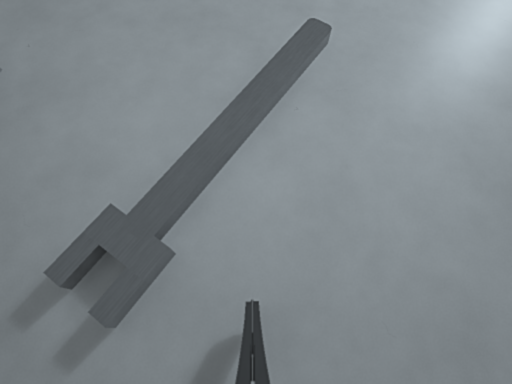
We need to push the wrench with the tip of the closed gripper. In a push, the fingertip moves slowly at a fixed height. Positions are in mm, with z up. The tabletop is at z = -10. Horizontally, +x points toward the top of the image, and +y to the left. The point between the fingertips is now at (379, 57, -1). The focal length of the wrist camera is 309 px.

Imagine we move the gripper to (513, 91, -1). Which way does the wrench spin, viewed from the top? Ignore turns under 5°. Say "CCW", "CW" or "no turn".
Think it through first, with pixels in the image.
The push goes from (252, 309) to (207, 113).
In the image, it goes mostly up.
The center of mass is at (214, 148).
The push's line passes through the center of mass.
Pushing up, through the center of mass, slides it with almost no turn.
Answer: no turn

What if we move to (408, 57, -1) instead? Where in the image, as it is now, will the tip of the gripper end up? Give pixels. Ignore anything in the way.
(253, 258)
